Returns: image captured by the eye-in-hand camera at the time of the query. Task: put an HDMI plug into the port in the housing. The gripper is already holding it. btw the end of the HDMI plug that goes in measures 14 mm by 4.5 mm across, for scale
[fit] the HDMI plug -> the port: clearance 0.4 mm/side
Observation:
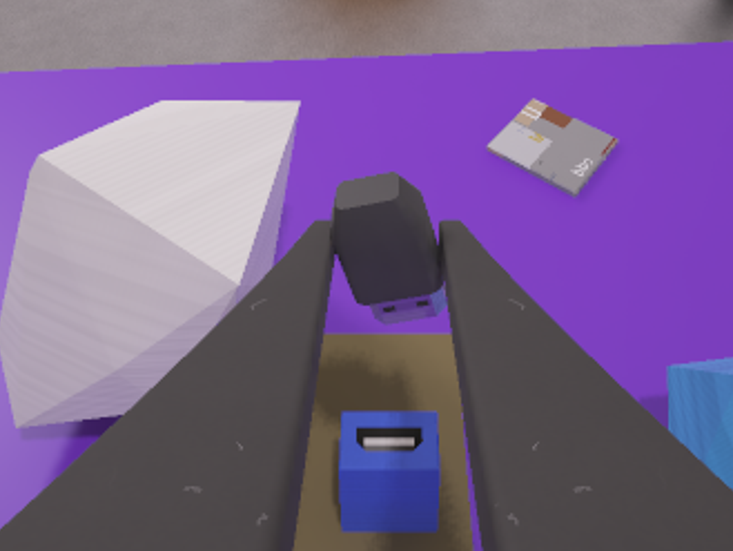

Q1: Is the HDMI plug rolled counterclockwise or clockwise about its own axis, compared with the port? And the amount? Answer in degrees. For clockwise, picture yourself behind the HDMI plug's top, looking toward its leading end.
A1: 0°
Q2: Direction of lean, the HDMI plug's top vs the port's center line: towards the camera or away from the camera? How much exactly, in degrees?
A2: away, 1°
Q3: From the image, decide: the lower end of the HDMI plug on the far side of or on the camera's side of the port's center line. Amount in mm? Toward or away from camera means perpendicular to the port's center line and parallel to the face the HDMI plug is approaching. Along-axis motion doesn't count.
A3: camera's side, 5.1 mm
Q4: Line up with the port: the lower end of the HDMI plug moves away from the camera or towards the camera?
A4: away
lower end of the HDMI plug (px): (411, 310)
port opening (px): (389, 439)
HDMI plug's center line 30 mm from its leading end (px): (369, 195)
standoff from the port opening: 49.8 mm
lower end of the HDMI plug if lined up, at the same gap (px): (389, 286)
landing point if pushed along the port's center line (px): (408, 464)
